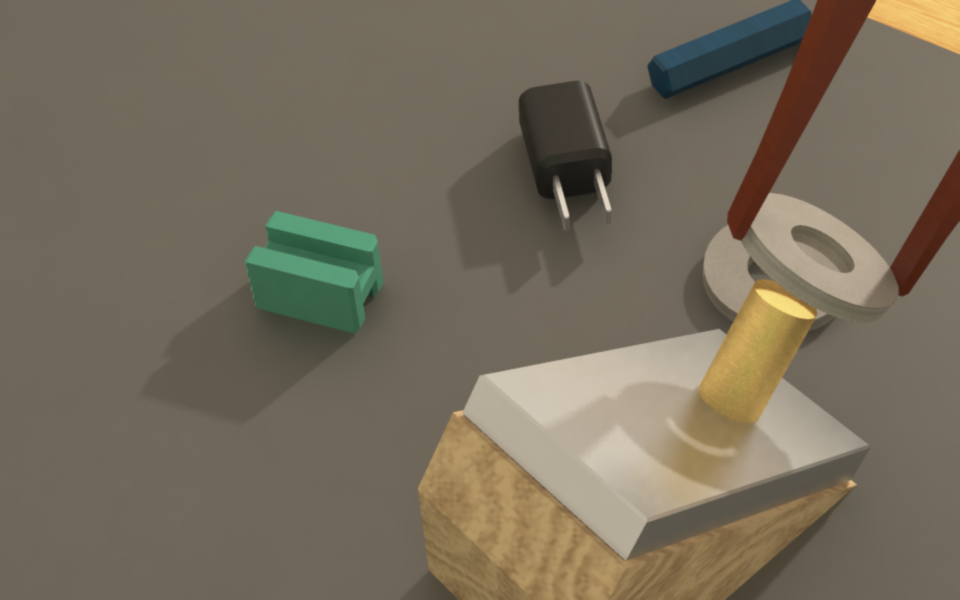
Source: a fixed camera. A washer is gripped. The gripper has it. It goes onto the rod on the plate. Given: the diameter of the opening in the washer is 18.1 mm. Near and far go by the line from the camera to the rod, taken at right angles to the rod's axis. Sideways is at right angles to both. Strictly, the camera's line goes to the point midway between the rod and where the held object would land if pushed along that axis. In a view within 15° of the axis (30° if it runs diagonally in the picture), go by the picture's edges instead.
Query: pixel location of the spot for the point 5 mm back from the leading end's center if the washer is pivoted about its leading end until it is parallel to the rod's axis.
(821, 247)
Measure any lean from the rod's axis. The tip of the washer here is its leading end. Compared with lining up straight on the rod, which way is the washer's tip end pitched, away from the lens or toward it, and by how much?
Away from the lens, 4°
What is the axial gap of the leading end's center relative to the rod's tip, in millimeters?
10.3
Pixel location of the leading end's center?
(811, 264)
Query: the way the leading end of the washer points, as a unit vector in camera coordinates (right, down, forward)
[-0.44, 0.74, 0.51]
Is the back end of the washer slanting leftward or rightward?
It slants rightward.
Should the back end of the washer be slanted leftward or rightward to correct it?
It should be slanted leftward.
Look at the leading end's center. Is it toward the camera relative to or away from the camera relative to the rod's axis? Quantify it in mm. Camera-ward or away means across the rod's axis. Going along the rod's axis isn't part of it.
2.8 mm away
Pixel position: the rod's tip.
(785, 298)
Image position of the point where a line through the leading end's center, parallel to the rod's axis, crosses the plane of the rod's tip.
(793, 298)
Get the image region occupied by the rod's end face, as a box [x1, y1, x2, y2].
[753, 279, 817, 318]
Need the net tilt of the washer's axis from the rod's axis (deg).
8
